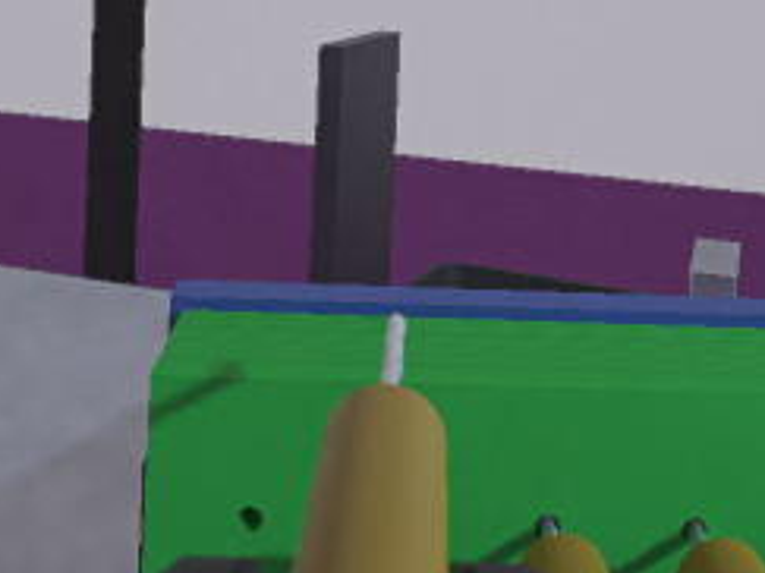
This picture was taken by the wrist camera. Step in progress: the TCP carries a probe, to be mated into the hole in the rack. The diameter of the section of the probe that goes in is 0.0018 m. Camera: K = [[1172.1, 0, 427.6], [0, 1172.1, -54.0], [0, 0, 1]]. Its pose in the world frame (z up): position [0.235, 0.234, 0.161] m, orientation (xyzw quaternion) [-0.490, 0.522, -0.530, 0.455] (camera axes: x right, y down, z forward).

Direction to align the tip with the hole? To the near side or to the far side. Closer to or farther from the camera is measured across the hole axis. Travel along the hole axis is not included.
Far side
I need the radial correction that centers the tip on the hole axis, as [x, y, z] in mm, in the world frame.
[1.1, 15.5, -27.2]
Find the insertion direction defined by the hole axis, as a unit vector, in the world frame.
[1.00, -0.07, 0.00]
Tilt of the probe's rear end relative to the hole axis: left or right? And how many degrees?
Left, 3 degrees
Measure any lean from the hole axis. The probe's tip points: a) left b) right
b
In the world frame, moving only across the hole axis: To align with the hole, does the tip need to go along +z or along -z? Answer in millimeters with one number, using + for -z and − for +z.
27
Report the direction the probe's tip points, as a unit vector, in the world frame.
[0.99, -0.12, 0.00]
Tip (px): (397, 314)
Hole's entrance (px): (249, 519)
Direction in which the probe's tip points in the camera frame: [0.01, -0.02, 1.00]
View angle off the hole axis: 28 degrees
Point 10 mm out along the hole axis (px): (239, 568)
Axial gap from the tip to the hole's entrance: 9 mm
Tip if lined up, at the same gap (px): (240, 562)
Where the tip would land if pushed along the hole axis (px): (396, 288)
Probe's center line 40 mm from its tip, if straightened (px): (403, 500)
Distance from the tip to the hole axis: 31 mm
